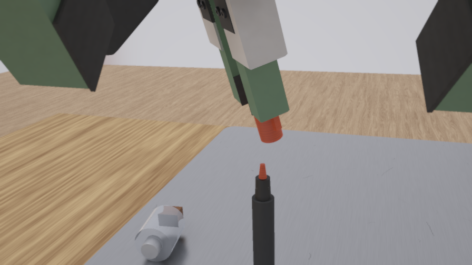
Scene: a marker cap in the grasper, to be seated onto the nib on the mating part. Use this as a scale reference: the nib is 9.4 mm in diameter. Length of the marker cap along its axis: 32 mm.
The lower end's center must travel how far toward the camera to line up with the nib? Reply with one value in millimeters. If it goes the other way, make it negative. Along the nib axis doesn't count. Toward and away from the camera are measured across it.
-4.9
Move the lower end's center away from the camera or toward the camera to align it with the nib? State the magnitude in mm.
Away, 4.9 mm
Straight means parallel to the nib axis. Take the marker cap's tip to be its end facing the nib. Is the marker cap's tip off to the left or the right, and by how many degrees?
The right, 14°
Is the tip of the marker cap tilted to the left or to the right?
The tip is tilted to the right.
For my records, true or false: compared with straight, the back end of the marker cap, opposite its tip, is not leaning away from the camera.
True
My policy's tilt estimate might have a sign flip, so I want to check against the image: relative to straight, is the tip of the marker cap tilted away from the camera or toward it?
The tip is tilted away from the camera.
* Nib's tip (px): x=262, y=164
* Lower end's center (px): x=271, y=137
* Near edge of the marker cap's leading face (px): x=272, y=142
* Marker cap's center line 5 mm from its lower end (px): x=269, y=129
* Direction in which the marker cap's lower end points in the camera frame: [0.28, 0.85, 0.45]
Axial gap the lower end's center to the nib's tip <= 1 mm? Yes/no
No
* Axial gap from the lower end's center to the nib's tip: 18.0 mm
